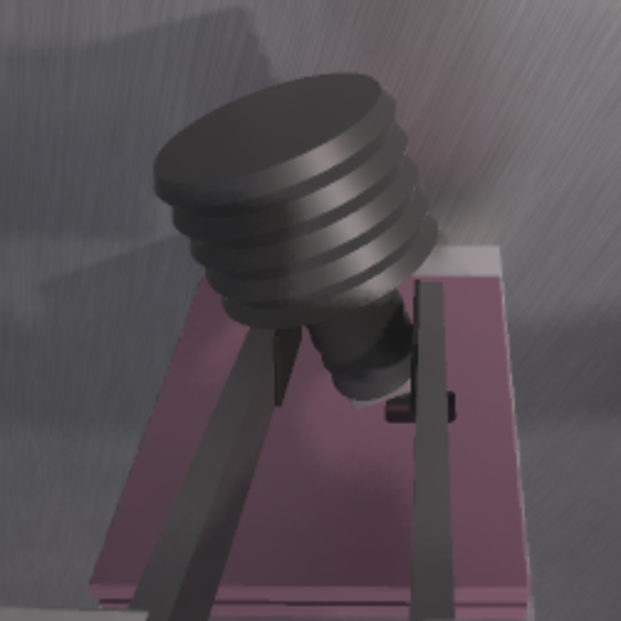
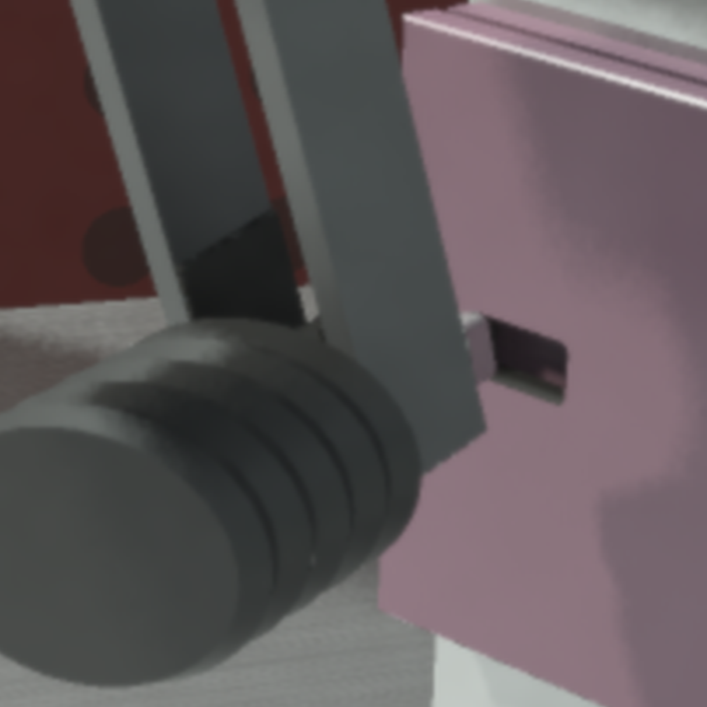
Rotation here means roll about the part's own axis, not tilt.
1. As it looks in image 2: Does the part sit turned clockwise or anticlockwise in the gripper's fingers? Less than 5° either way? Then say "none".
Anticlockwise
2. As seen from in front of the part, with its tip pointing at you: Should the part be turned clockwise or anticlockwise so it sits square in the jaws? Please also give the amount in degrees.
11° anticlockwise
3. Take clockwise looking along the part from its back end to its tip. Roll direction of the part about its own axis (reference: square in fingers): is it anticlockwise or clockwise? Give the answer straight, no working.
Anticlockwise
